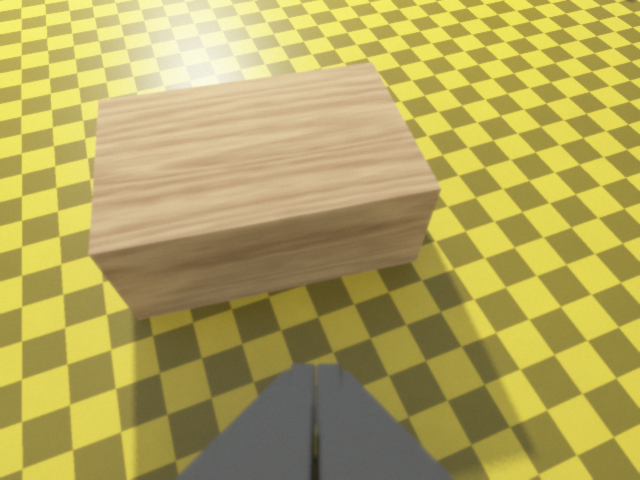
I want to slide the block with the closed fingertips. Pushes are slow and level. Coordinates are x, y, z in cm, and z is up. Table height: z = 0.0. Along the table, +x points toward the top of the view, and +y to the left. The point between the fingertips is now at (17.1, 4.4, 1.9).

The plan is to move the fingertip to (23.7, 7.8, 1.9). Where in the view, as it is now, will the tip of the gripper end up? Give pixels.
(209, 183)

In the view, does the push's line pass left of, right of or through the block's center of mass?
Left of it

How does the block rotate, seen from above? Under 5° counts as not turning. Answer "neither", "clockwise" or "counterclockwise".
clockwise

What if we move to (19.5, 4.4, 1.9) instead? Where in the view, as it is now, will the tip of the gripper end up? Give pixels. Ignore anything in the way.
(316, 303)
